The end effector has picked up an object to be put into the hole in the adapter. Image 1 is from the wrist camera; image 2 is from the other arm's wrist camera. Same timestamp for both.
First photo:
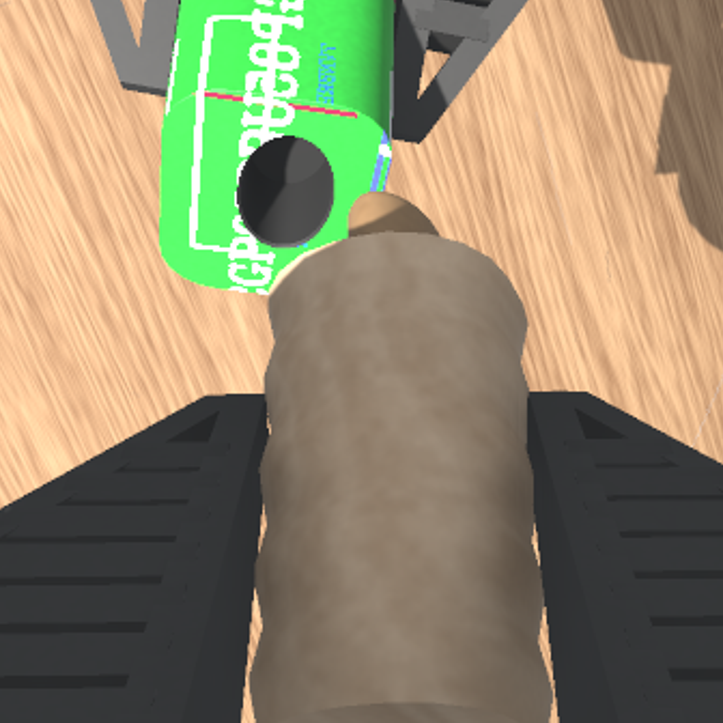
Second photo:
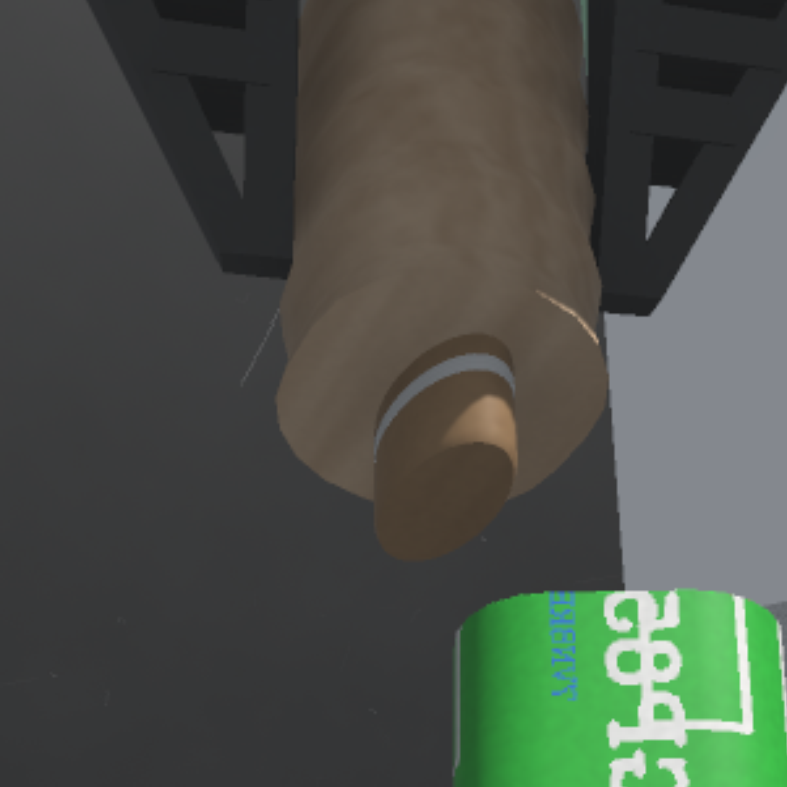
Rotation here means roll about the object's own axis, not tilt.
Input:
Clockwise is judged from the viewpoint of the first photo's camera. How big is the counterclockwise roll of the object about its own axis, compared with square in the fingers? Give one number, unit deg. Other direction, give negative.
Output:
22
